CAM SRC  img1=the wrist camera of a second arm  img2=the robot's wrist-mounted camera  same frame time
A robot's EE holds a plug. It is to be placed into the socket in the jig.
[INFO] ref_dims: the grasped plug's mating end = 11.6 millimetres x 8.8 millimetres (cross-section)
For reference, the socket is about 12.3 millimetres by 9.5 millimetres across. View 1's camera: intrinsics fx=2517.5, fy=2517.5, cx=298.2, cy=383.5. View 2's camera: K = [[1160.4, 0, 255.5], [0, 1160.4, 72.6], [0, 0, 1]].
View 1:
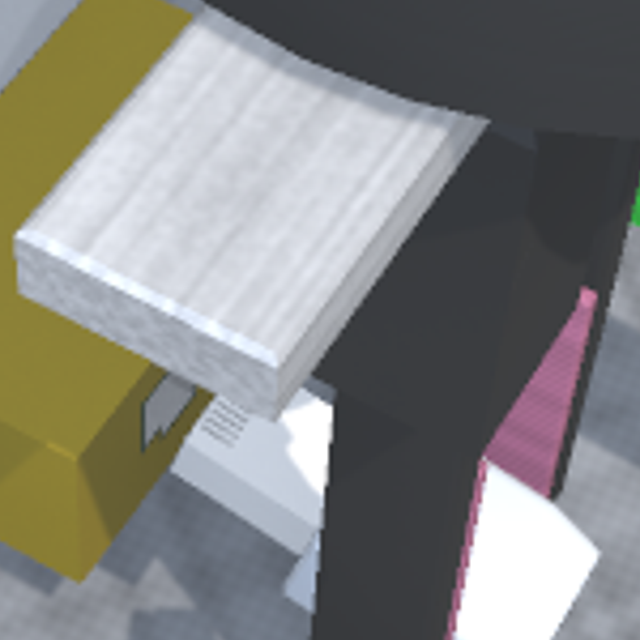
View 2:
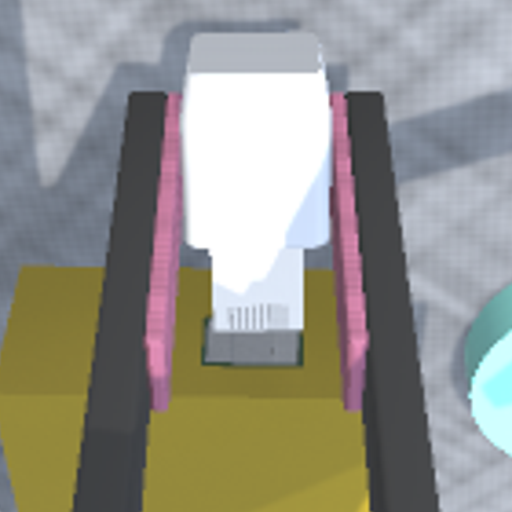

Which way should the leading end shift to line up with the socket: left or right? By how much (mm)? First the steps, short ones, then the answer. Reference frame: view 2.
Leading end at (258, 316), socket at (252, 341)
Gap along the axis ≈ 3.7 mm
Pushed straight in, it lands at (258, 334)
Its miss has a component of 5.8 px right
Scale that way ≈ 7.46 px/mm
Offset = 5.8 / 7.46 = 0.8 mm
Answer: Left, 0.8 mm
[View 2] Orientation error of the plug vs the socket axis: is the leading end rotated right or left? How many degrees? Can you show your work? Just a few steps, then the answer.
Leading end at (258, 316)
30 mm back along its center line: (255, 113)
If it were straight, that would be at (258, 147)
The difference has a component of 3.1 px left
At about 8.4 px/mm, that's 3.1 / 8.4 = 0.4 mm
Its back end leans asin(0.4 / 30) = 1° that way, so its leading end points right
Answer: Right, 1°
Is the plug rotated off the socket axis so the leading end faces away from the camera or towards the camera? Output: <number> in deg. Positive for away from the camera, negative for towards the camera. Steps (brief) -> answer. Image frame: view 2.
If it were straight, the plug would be seen about 40° from end-on
It's seen about 54° from end-on
Its back end leans 54 - 40 = 14° away from the camera, so its leading end points towards the camera
Answer: -14
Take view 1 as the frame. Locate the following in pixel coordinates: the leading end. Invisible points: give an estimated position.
(207, 410)
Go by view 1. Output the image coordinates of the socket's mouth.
(178, 380)
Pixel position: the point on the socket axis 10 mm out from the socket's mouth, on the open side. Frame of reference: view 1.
(269, 427)
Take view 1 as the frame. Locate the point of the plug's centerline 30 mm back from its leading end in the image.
(473, 585)
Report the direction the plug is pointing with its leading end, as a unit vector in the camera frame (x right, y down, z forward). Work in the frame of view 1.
[-0.83, -0.55, 0.04]
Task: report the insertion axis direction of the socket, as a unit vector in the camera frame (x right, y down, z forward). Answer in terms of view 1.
[-0.86, -0.44, 0.25]
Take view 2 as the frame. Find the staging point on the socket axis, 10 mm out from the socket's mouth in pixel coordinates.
(252, 291)
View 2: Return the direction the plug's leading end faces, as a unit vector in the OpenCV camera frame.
[0.01, 0.91, 0.42]
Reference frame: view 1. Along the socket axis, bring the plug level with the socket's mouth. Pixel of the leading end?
(174, 393)
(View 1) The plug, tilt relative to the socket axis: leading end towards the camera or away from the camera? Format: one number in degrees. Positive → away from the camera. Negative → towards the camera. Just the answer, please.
-12
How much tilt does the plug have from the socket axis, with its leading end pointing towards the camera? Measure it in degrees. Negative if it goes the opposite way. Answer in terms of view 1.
12
